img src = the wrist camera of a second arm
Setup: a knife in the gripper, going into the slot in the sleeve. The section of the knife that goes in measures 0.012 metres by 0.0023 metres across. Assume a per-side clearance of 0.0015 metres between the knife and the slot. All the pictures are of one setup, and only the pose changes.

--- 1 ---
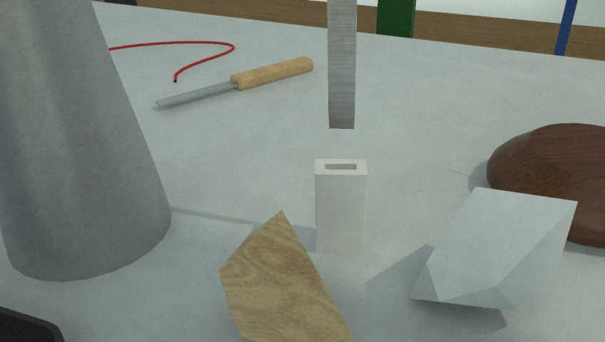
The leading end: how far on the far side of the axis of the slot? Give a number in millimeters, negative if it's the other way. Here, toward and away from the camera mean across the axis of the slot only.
4.8
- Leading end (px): [341, 128]
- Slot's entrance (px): [340, 166]

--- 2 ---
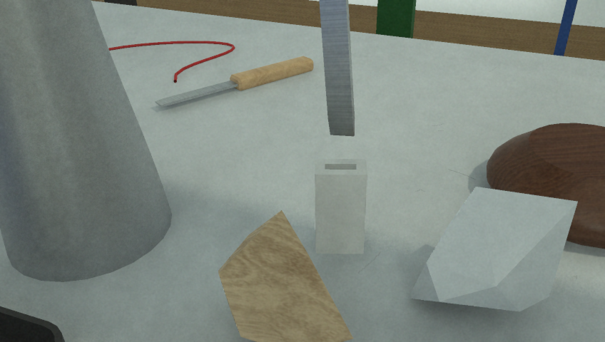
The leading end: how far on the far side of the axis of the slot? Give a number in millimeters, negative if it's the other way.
-4.6
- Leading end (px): [342, 135]
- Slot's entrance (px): [340, 166]

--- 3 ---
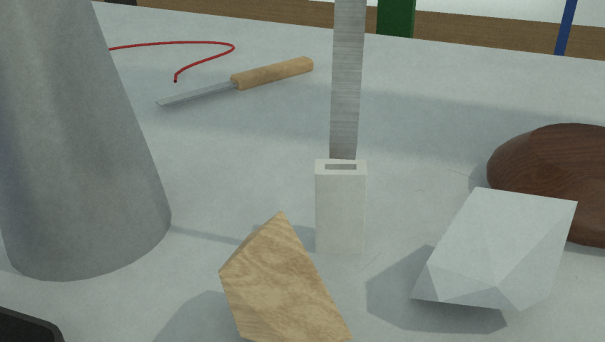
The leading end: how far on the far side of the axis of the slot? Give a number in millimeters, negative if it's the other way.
-12.3
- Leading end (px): [342, 158]
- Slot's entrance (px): [340, 166]

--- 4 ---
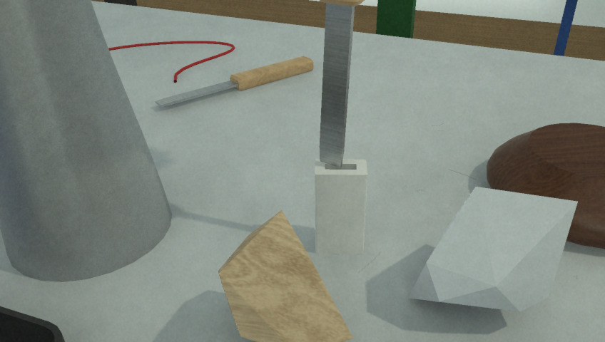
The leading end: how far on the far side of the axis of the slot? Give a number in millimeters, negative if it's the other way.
1.1
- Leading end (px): [330, 164]
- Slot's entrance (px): [340, 166]

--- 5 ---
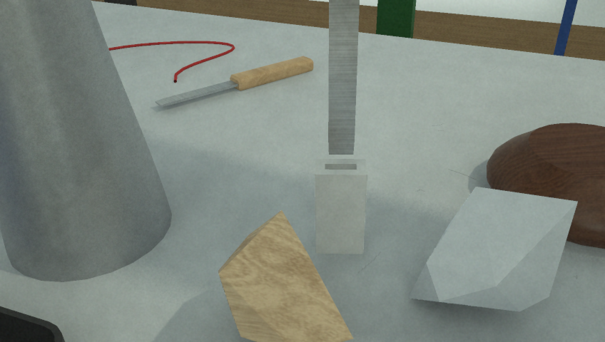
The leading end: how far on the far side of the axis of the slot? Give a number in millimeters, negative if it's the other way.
0.0
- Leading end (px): [341, 153]
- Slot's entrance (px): [340, 166]
